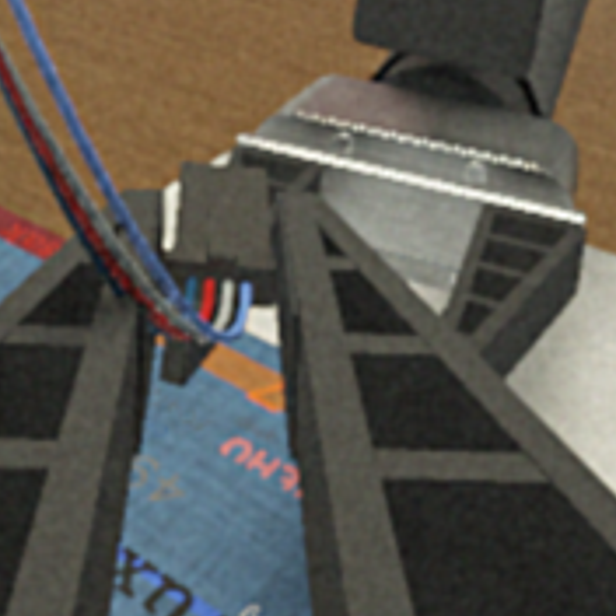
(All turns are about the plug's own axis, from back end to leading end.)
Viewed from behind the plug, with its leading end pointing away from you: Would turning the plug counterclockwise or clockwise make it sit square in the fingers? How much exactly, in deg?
5° counterclockwise

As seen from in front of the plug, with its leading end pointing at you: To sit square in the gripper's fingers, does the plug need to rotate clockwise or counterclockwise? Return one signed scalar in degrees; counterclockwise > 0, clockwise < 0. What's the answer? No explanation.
-5
